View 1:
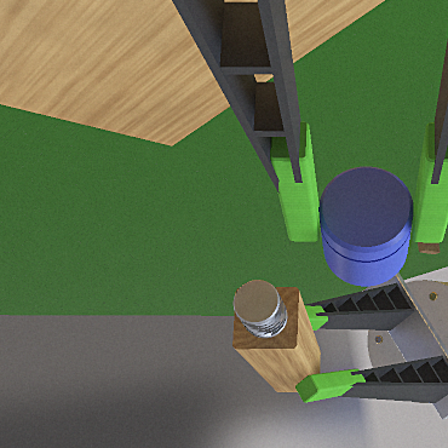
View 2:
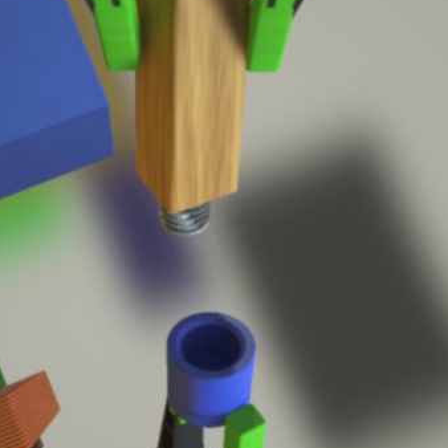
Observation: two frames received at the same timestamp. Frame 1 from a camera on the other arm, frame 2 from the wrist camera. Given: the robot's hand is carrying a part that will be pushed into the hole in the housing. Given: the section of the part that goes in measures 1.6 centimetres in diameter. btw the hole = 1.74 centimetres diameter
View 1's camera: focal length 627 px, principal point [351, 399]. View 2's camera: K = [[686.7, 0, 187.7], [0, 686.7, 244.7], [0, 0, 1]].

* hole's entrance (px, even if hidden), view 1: [365, 247]
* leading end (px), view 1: [256, 301]
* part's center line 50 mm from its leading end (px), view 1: [283, 346]
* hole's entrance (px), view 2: [210, 343]
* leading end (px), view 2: [184, 219]
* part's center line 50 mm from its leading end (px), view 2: [189, 77]
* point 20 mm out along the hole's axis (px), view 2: [213, 294]
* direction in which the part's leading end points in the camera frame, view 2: [-0.03, 0.71, 0.70]
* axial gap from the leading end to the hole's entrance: 15.9 mm
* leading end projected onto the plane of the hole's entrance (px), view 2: [184, 257]
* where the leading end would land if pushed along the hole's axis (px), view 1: [247, 281]
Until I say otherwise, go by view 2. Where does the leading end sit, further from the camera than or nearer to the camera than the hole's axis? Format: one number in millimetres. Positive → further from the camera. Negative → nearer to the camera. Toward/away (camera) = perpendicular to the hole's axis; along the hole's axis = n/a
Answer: 36.3
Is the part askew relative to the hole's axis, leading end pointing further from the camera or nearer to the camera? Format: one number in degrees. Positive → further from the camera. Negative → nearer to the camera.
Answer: 3
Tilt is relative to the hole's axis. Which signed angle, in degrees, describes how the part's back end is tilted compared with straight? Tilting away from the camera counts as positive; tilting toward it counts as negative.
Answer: -3°
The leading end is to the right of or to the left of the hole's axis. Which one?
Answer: left
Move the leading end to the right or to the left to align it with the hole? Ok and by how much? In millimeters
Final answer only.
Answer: right, 8.7 mm
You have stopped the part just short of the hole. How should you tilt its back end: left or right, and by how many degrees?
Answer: Left, 2°
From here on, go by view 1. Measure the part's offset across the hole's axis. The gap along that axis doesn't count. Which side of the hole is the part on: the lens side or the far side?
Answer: the lens side
